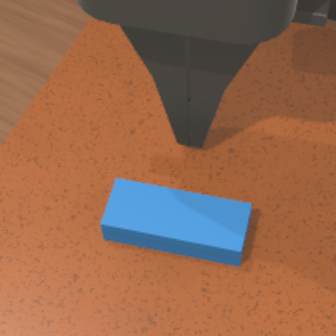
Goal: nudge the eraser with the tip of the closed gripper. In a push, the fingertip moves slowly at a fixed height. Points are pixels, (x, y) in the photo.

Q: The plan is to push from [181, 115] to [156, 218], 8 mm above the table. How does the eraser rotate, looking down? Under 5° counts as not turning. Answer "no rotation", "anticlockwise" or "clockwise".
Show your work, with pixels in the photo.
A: In the photo, it goes mostly down.
The center of mass is at [177, 221].
The push's line passes left of the center of mass.
Pushing down, left of the center of mass, turns it counterclockwise.
Answer: anticlockwise
